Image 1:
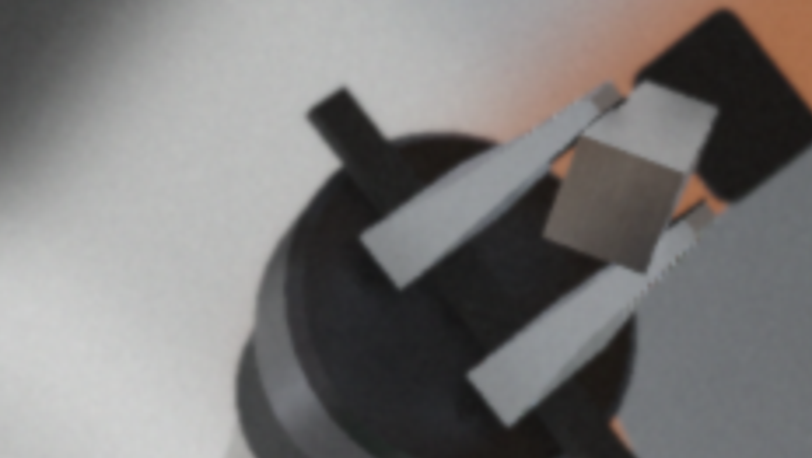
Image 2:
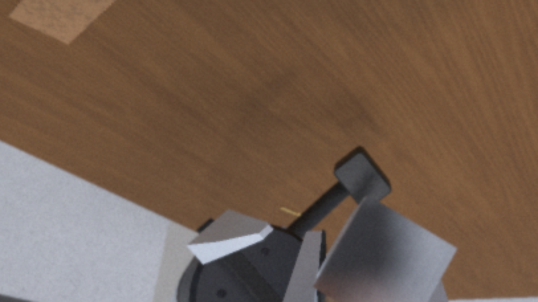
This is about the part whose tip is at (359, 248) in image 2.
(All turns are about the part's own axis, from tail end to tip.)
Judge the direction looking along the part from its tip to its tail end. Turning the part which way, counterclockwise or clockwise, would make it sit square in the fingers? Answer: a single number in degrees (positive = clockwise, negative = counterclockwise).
30.8
